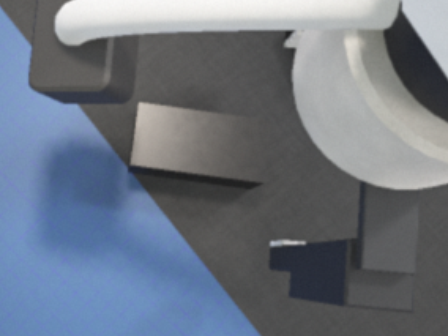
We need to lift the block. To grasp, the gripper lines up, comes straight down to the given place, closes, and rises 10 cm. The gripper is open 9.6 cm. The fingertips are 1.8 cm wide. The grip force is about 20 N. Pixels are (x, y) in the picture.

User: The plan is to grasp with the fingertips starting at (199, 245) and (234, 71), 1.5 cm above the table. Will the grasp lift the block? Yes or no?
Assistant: Yes
